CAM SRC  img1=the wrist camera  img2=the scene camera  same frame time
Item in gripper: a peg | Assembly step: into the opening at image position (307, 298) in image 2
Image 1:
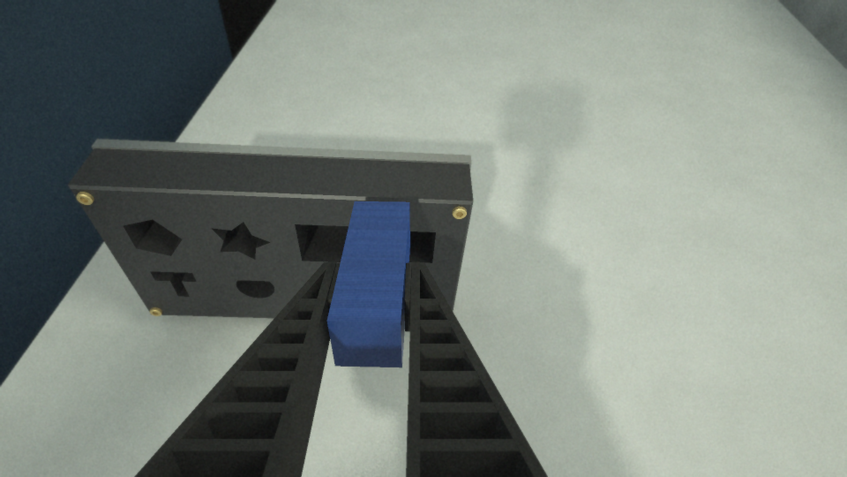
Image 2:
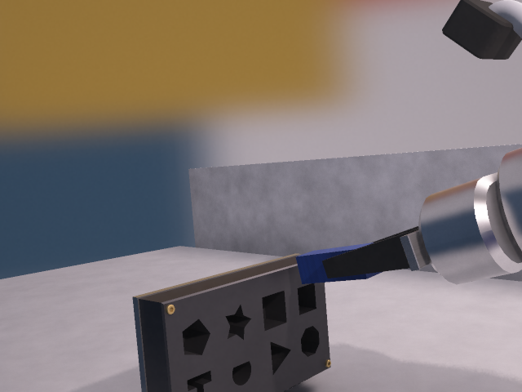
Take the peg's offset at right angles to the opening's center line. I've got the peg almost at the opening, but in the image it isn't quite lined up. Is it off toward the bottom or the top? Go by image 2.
top
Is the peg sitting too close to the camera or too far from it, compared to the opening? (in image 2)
Too close
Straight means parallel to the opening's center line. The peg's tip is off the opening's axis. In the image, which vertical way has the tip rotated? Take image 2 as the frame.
Down
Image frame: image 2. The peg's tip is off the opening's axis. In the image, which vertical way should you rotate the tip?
Up
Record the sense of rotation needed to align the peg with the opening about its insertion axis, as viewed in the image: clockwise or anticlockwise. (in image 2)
clockwise
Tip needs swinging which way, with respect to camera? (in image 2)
Toward the camera.
